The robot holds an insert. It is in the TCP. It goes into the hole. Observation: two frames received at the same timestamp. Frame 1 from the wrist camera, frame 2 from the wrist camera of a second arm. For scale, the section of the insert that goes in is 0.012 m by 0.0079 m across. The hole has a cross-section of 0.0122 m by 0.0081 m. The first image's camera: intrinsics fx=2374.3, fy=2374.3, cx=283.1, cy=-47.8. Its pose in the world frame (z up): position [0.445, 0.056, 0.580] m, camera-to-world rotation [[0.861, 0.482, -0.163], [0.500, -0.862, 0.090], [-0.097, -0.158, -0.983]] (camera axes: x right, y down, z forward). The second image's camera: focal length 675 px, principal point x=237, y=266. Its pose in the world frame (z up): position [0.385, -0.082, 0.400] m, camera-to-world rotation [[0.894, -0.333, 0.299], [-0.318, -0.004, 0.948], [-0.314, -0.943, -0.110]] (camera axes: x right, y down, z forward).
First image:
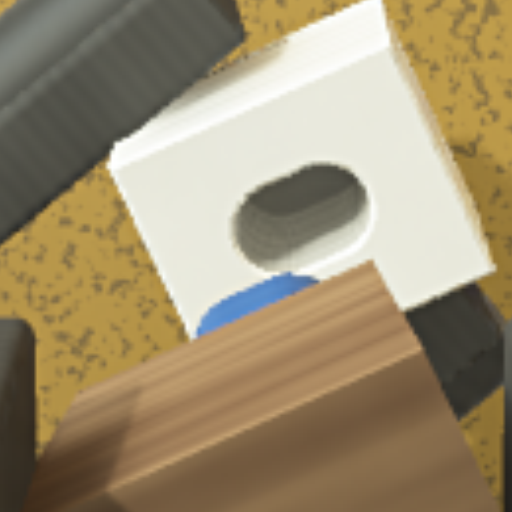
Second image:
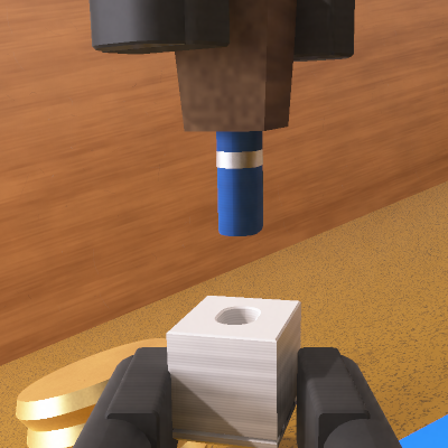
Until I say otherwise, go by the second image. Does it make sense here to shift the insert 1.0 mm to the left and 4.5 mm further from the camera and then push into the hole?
Yes. It's already straight, so go ahead.
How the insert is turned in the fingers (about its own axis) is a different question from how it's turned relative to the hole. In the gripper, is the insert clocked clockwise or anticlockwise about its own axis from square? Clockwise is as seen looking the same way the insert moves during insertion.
anticlockwise
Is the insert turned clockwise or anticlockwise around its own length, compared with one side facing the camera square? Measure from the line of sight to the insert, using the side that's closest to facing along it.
clockwise
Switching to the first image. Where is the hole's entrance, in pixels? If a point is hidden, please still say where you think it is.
x=302, y=220
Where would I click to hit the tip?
x=268, y=329
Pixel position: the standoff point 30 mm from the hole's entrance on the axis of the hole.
x=306, y=328
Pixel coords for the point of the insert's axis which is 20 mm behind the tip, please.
x=269, y=416
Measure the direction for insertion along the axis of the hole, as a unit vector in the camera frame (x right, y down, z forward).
[0.00, -0.15, 0.99]
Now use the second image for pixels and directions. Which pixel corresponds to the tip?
x=241, y=231
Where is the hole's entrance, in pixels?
x=238, y=315
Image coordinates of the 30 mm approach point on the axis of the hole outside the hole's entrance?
x=235, y=174
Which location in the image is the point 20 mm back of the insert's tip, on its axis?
x=239, y=129
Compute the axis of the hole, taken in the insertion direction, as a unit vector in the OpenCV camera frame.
[0.02, 0.97, 0.24]
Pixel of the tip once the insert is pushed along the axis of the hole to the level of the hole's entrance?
x=242, y=321
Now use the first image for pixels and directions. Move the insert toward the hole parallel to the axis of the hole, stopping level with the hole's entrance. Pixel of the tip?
x=270, y=261
